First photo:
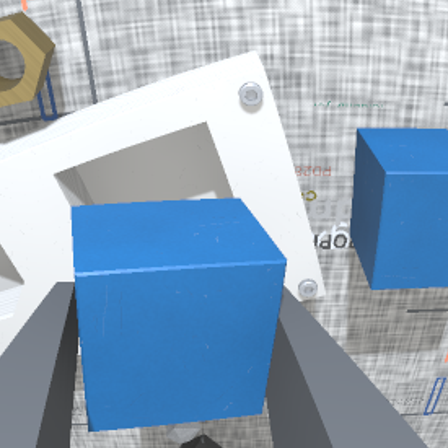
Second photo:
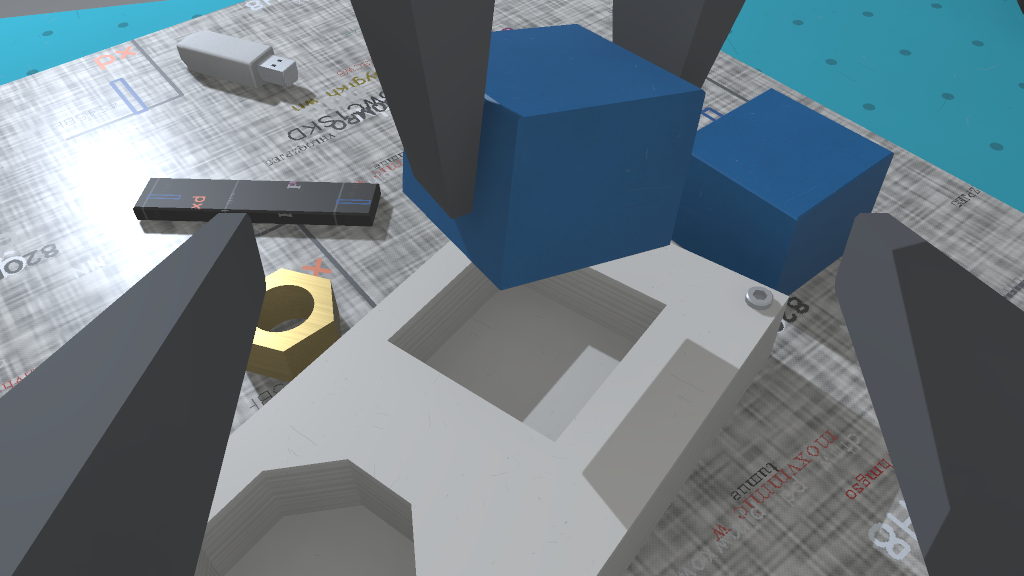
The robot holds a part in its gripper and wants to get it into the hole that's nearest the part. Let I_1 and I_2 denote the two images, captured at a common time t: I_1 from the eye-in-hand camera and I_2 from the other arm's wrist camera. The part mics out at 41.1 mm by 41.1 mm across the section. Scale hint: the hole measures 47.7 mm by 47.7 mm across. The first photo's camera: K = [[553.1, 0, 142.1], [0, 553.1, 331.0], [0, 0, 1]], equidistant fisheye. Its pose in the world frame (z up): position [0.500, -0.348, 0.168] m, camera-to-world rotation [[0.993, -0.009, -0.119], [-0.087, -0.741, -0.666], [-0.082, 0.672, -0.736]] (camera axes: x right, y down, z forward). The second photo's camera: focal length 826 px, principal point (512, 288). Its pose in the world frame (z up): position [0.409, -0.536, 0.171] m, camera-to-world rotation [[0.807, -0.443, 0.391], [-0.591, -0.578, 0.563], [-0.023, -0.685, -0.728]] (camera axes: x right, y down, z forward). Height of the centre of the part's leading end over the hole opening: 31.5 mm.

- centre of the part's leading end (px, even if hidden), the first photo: (156, 274)
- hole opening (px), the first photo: (157, 215)
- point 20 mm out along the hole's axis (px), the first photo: (152, 251)
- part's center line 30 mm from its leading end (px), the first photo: (177, 343)
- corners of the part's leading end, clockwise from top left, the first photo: (72, 207), (237, 199), (225, 332), (83, 344)
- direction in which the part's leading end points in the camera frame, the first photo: [-0.13, -0.57, 0.81]
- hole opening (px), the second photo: (529, 322)
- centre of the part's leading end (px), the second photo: (532, 219)
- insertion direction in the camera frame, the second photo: [0.02, 0.69, 0.73]
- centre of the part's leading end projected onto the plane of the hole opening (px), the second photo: (533, 317)
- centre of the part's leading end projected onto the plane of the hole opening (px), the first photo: (162, 213)

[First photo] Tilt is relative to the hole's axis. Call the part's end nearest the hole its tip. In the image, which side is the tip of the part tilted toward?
Left

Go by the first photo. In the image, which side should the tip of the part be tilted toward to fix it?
Right

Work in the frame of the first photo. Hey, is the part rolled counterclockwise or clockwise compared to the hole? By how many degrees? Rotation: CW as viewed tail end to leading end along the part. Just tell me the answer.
clockwise, 22°

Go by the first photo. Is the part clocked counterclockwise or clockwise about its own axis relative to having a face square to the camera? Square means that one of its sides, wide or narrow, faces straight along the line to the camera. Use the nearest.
clockwise

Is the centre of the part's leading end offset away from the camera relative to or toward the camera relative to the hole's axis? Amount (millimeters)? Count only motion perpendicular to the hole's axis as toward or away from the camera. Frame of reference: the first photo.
toward, 1 mm

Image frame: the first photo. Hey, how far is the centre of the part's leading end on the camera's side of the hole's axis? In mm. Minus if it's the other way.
1

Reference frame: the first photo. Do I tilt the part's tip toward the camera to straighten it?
Yes.

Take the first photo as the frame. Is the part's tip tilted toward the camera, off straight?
No.

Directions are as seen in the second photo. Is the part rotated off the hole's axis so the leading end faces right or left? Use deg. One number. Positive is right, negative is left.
-7

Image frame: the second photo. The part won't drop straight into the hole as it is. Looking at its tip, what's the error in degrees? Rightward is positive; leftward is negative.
-7°
